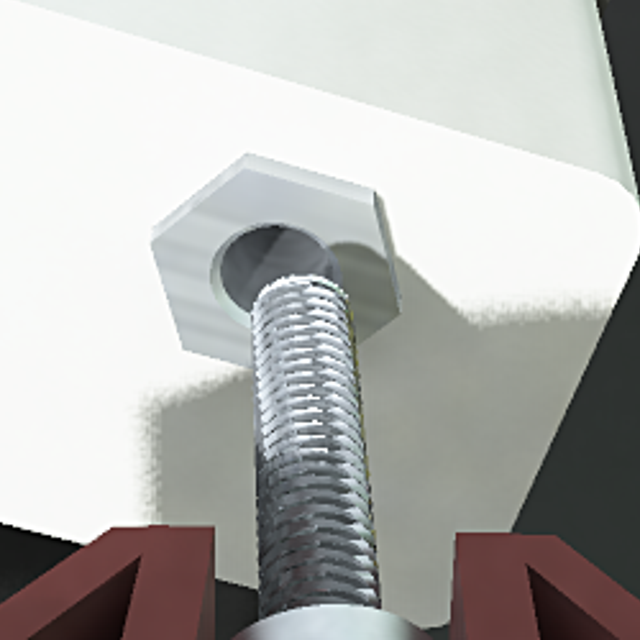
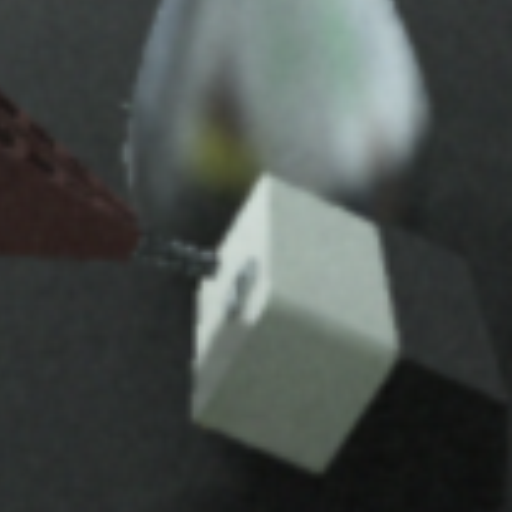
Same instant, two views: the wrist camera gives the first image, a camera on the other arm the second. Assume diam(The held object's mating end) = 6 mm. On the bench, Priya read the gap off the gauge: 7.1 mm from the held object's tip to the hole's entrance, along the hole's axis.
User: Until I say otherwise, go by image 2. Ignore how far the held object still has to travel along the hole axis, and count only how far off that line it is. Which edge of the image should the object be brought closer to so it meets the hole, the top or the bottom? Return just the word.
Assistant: bottom
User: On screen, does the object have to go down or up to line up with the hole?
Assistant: Down
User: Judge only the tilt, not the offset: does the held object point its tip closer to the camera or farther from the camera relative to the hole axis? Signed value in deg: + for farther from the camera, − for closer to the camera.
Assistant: 5
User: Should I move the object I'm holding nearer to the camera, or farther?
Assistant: I should move it farther.
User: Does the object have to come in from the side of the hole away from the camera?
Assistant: No
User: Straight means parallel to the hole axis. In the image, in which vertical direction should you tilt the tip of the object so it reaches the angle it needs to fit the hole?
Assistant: Down
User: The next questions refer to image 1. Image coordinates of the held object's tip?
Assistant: [301, 311]
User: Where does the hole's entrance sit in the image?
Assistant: [275, 279]
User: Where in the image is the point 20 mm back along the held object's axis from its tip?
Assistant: [319, 579]
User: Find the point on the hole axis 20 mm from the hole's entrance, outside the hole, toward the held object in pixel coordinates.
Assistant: [247, 494]
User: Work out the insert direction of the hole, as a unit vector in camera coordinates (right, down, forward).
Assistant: [0.02, -0.42, 0.91]
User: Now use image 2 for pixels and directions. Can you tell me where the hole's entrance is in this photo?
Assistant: [237, 287]
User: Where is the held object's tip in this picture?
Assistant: [216, 268]
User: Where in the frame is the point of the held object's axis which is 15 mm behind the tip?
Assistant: [157, 249]
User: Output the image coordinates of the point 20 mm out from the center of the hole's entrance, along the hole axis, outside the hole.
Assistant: [161, 254]
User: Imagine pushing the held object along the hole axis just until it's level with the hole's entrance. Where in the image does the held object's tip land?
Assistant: [243, 280]
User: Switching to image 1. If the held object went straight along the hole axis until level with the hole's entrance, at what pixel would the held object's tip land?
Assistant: [308, 245]
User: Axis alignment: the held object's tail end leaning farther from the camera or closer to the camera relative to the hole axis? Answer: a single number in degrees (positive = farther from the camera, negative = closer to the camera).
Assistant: 5
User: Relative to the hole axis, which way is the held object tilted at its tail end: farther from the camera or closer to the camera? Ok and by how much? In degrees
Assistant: farther, 5°
